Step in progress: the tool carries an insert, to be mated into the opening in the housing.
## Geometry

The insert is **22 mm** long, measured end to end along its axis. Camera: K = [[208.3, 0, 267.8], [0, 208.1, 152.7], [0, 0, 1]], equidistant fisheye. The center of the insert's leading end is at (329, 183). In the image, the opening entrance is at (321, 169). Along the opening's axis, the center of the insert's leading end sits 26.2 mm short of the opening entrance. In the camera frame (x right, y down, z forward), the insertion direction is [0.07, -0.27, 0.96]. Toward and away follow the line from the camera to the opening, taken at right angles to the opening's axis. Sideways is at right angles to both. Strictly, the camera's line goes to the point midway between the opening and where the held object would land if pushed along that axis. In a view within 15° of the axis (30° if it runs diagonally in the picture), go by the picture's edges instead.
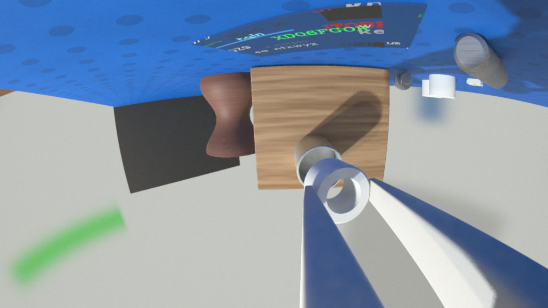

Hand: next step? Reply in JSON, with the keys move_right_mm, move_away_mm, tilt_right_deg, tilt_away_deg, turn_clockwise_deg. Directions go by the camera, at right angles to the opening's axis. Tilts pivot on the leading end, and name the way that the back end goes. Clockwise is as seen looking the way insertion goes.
{"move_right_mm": -0.6, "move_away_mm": 1.0, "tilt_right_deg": -11, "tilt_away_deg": 3, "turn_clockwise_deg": 0}
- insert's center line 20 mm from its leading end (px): (343, 195)
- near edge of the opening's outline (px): (311, 150)
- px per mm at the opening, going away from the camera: 1.3
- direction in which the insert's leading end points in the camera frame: [-0.07, -0.14, 0.99]
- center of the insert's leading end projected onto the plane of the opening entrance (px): (321, 168)
